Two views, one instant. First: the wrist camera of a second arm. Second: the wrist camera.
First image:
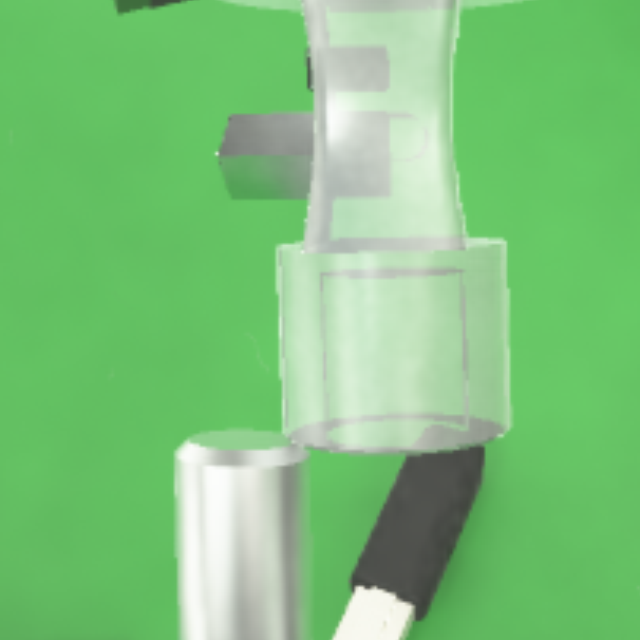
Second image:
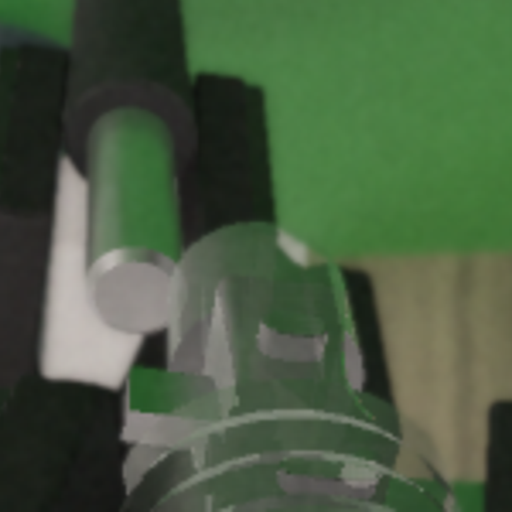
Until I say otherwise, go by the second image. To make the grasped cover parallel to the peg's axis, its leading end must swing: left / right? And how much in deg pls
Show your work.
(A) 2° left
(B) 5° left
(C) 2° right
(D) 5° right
Leading end at (256, 296)
20 mm back along its center line: (276, 451)
If it were straight, that would be at (287, 451)
The difference has a component of 11.4 px left
At about 15.32 px/mm, that's 11.4 / 15.32 = 0.7 mm
Its back end leans asin(0.7 / 20) = 2° that way, so its leading end points right
So: A

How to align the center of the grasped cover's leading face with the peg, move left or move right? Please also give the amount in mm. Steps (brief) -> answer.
Leading end at (256, 296), peg at (136, 297)
Gap along the axis ≈ 0.4 mm
Pushed straight on, it lands at (256, 293)
Its miss has a component of 119.8 px right
Scale that way ≈ 12.95 px/mm
Offset = 119.8 / 12.95 = 9.3 mm
So: 9.3 mm left

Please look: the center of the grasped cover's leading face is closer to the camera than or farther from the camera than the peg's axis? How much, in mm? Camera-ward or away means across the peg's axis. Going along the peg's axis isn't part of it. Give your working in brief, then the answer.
The second image: leading end at (256, 296), peg at (136, 297)
The first image: leading end at (397, 432), peg at (242, 439)
Let g be the gap along the axis, d the offset away from the second image's camera, and s the offset to the right in the second image
s ≈ 9.3 mm
In the second image it looks 0.1 mm out along the axis: 0.53 g + 0.85 d - 0.06 s = 0.1
In the first image it looks 0.4 mm out along the axis: 0.98 g - 0.19 d + 0.01 s = 0.4
Solving: g = 0.4 mm, d = 0.5 mm
So: 0.5 mm farther

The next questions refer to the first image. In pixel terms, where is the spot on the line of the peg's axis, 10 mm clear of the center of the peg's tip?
(241, 272)

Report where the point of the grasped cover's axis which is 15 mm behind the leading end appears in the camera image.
(389, 183)

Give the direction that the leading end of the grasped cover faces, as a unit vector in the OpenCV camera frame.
[0.03, 1.00, -0.07]

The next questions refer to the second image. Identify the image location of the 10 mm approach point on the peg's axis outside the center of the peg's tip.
(139, 369)

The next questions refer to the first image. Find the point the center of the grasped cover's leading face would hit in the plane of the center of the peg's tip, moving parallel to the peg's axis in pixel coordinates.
(397, 439)
